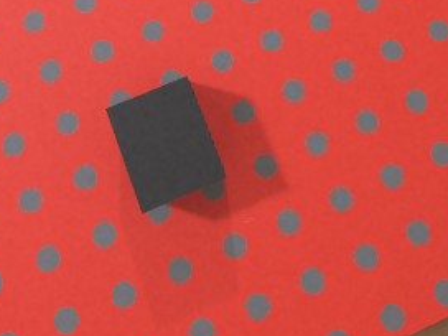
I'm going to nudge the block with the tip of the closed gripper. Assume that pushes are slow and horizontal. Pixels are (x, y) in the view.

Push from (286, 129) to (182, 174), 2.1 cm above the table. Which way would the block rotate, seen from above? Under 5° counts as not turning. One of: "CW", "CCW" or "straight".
CW
